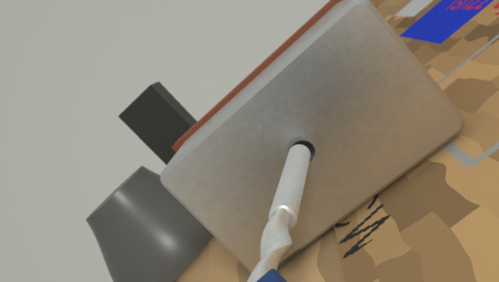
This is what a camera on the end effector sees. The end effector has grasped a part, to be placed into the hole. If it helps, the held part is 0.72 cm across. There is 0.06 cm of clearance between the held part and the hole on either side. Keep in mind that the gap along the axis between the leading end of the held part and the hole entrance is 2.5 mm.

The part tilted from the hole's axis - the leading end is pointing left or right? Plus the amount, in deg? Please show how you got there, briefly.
Leading end at [299, 153]
50 mm back along its center line: [276, 243]
If it were straight, that would be at [306, 224]
The difference has a component of 32.9 px left
At about 4.45 px/mm, that's 32.9 / 4.45 = 7.4 mm
Its tail end leans asin(7.4 / 50) = 9° that way, so its leading end points right
Answer: 9 deg right

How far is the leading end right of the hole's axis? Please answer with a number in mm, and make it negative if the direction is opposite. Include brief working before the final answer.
Leading end at [299, 153], hole at [302, 152]
Gap along the axis ≈ 2.5 mm
Pushed straight in, it lands at [299, 151]
Its miss has a component of 3.1 px left
Scale that way ≈ 2.99 px/mm
Offset = 3.1 / 2.99 = 1.0 mm
Answer: -1.0

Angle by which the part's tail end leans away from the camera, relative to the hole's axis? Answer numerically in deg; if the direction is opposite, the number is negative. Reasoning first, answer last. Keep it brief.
Leading end at [299, 153]
50 mm back along its center line: [276, 243]
If it were straight, that would be at [306, 224]
The difference has a component of 17.6 px farther from the camera
At about 3.97 px/mm, that's 17.6 / 3.97 = 4.4 mm
Its tail end leans asin(4.4 / 50) = 5° that way, so its leading end points closer to the camera
Answer: 5
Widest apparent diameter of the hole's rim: 25 px
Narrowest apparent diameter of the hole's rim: 23 px
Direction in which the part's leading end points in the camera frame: [0.22, -0.40, 0.89]
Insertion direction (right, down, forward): [0.09, -0.30, 0.95]
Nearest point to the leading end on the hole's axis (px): [303, 154]
